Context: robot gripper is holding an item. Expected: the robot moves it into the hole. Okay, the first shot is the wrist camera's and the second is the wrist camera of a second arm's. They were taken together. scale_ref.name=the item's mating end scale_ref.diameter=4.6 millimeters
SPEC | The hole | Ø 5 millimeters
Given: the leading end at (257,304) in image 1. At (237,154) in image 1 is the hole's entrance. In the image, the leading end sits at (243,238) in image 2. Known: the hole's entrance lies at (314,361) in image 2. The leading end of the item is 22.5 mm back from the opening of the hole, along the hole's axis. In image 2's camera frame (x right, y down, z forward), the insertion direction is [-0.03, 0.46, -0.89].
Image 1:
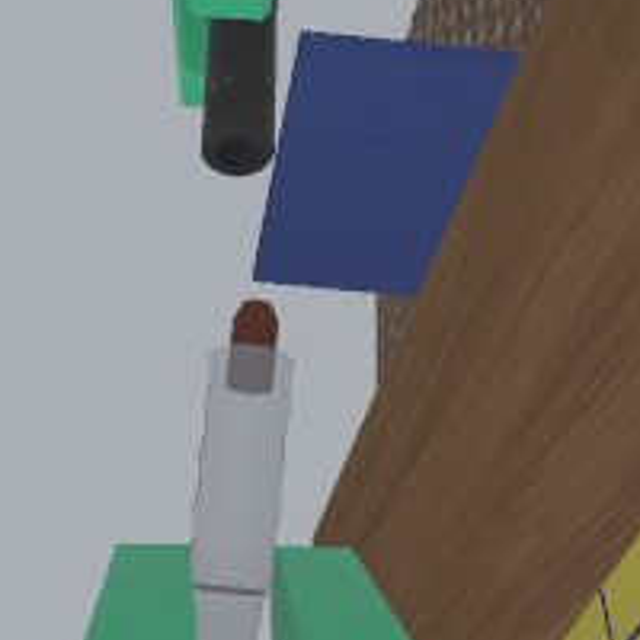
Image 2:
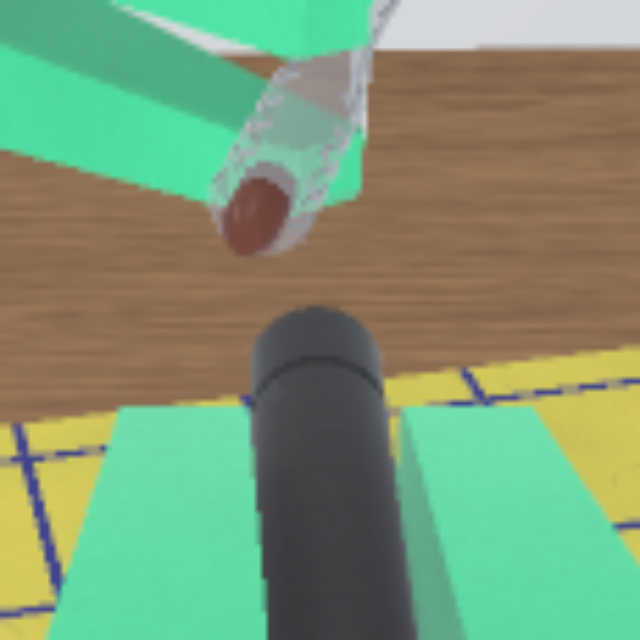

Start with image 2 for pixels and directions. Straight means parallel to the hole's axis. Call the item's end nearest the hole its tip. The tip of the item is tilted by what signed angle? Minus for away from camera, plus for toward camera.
-2°
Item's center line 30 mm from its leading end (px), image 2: (325,82)

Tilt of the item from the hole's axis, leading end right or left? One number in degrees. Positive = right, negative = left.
-14
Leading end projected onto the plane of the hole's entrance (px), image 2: (244,391)
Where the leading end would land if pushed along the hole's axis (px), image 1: (262,127)

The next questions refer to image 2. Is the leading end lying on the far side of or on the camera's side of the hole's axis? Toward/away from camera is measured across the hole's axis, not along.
Far side

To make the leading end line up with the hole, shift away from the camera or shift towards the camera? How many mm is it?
Towards, 2.0 mm
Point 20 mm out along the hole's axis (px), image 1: (231,306)
